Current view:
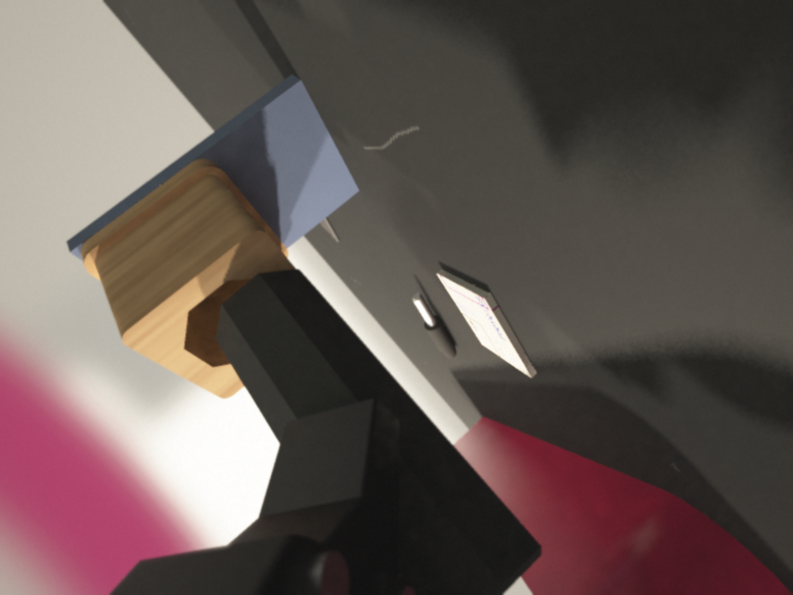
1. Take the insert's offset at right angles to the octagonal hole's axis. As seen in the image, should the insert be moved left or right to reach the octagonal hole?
Left
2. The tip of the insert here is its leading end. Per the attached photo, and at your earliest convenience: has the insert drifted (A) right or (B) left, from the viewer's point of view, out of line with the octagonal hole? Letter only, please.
A
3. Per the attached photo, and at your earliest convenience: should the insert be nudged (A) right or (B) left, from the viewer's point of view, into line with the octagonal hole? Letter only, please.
B
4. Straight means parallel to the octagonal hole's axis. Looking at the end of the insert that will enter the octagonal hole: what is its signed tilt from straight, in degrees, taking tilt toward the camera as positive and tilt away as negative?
4°
